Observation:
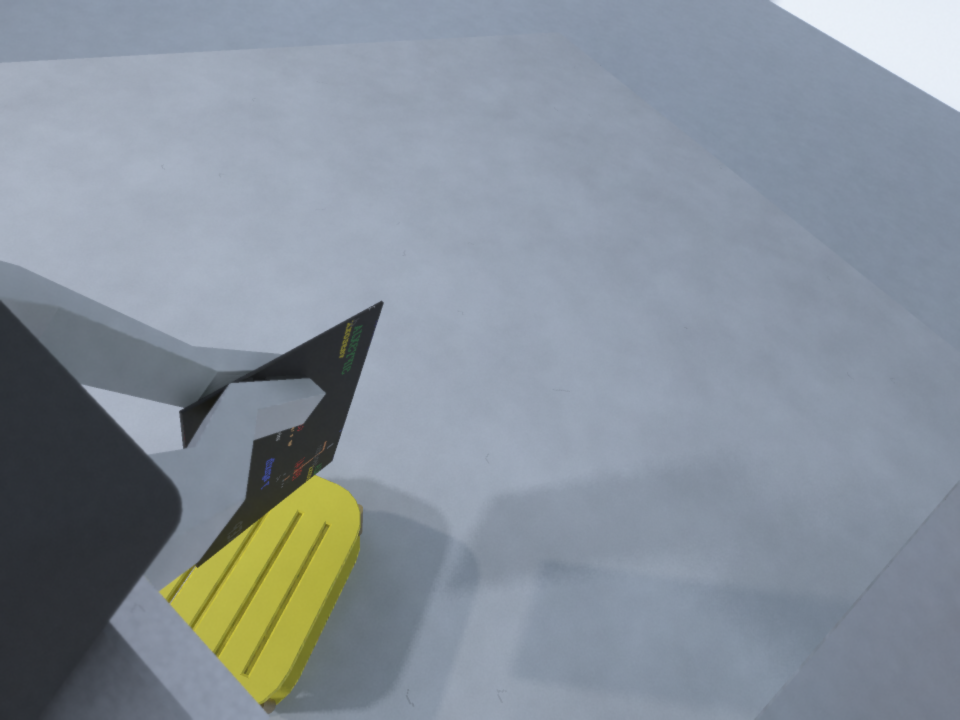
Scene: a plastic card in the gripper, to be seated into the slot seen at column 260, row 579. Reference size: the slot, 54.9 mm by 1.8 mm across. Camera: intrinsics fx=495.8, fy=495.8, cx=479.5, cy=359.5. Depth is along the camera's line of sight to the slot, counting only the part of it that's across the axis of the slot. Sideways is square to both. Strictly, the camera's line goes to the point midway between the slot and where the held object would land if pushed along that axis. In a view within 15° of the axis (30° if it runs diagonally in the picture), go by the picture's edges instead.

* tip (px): (271,508)
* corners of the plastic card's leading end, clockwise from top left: (199,562), (327,461), (329,463), (201,565)
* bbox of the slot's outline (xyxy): [211, 512, 301, 659]
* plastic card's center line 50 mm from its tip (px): (284,431)
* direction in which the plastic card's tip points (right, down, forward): [-0.36, 0.62, 0.69]
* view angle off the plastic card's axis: 23.4°
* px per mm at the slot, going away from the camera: 2.6
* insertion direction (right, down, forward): [-0.20, 0.57, 0.79]
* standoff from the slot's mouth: 32.6 mm
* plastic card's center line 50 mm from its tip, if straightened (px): (245,443)
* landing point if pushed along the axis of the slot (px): (282,536)
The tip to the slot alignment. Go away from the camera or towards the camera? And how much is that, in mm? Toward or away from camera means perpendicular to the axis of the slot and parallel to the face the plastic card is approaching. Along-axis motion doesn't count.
towards, 10.2 mm
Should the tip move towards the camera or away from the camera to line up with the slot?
towards
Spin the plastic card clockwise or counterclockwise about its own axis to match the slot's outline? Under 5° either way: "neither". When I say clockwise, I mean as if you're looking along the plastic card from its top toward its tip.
counterclockwise
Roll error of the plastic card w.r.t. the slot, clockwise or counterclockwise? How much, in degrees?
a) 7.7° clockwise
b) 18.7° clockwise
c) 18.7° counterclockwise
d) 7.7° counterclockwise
b
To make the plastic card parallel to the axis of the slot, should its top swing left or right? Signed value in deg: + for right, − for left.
-11.2
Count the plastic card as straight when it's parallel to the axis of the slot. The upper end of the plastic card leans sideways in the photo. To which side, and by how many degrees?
Right, 11.2°
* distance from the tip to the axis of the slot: 16.7 mm
